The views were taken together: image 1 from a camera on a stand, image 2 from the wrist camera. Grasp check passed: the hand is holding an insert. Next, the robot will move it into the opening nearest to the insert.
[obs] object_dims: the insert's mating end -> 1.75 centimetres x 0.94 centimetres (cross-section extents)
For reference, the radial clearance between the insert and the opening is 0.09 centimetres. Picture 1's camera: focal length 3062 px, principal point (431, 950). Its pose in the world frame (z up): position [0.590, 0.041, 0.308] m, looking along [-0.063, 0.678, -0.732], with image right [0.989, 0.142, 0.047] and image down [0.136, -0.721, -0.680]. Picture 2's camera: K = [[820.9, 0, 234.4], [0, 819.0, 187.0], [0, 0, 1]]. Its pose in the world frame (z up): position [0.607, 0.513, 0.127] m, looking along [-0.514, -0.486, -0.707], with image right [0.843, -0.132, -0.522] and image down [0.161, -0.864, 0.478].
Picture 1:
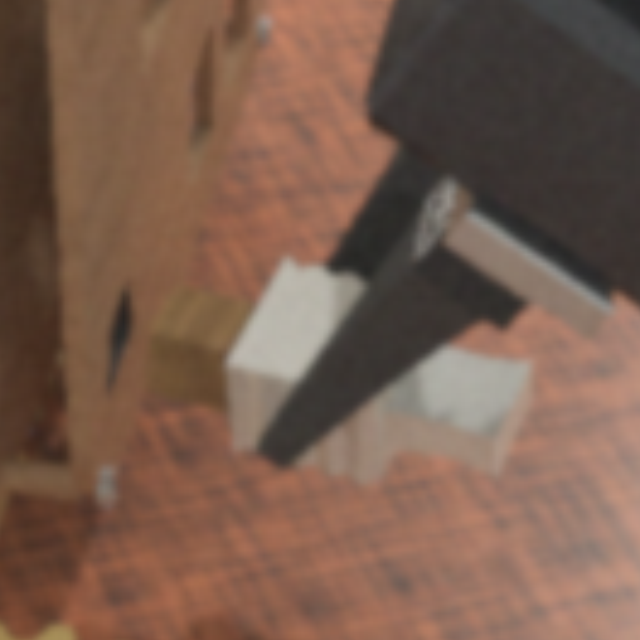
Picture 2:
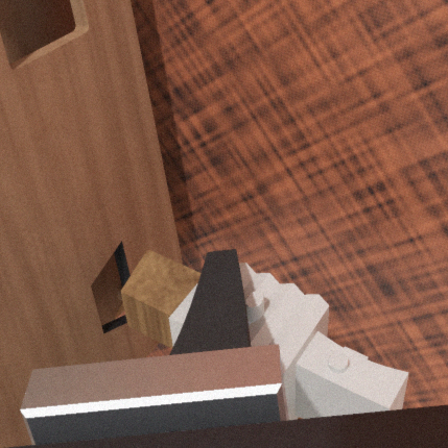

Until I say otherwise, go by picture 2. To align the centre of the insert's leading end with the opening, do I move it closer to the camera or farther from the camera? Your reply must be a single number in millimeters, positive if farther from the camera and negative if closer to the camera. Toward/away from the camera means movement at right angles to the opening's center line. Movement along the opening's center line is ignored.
+1.5
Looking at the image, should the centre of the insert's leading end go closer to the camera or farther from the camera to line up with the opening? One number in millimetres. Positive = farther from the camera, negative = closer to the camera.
+1.5
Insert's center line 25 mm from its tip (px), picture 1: (319, 369)
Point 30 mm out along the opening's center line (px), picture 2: (237, 330)
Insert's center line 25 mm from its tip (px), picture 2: (243, 344)
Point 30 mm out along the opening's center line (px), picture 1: (316, 357)
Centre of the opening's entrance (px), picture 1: (119, 333)
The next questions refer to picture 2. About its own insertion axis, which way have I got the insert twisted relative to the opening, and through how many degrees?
Counterclockwise, through 8.9 degrees.
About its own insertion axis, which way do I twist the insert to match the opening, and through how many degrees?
Clockwise, through 8.9 degrees.
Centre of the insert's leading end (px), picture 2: (137, 292)
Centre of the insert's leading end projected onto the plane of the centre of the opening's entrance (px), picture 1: (122, 325)
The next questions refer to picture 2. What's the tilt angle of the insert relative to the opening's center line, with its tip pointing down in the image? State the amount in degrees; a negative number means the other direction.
-8.5
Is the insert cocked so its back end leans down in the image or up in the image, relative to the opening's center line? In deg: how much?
8.5 degrees down
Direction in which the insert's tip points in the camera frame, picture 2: [-0.85, -0.34, 0.41]
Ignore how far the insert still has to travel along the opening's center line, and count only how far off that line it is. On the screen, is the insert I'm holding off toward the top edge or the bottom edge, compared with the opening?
top
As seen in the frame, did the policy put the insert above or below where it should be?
Above
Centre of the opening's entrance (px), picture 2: (114, 294)
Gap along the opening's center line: 6.6 mm
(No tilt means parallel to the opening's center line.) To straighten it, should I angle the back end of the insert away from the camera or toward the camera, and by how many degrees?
Toward the camera, 8.3 degrees
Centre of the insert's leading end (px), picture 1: (165, 330)
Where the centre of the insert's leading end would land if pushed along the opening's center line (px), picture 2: (112, 285)
